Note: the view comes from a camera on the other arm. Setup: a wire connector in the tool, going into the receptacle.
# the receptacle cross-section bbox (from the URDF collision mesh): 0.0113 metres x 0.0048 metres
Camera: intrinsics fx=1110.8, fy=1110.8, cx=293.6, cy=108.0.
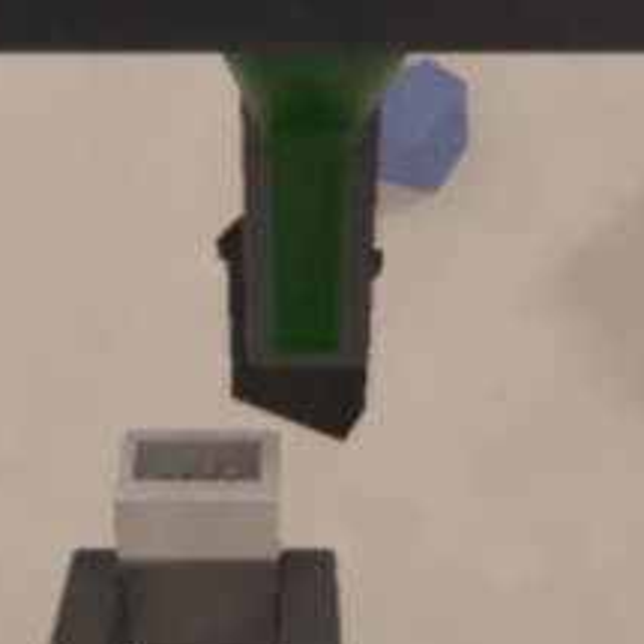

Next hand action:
Turn the wire connector 28° counterclockwise, as seen from its tail end. Move the wire connector 9 mm left. Then push it straight in.
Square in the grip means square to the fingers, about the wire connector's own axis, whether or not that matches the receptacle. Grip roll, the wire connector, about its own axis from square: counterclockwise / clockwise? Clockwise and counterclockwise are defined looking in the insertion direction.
Clockwise
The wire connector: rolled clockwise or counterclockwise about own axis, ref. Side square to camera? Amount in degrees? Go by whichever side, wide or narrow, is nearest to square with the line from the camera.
Clockwise, 28°
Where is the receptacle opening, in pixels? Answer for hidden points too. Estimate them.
[197, 460]
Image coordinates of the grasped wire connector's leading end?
[298, 406]
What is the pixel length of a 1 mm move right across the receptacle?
11.2
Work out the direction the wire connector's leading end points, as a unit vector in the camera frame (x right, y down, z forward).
[0.00, 0.88, 0.48]
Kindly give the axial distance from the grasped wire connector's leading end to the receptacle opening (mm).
6 mm
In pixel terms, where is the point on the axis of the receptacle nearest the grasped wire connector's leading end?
[194, 411]
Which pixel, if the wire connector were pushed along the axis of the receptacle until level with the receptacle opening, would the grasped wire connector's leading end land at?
[298, 455]
